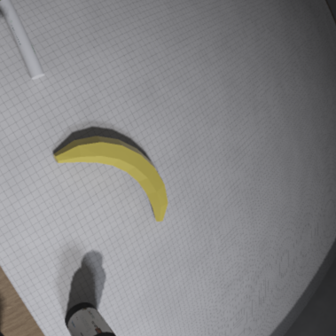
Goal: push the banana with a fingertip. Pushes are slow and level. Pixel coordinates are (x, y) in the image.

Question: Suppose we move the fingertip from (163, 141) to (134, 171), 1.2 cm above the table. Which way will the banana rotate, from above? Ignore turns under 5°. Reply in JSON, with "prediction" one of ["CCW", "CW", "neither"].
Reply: {"prediction": "CW"}
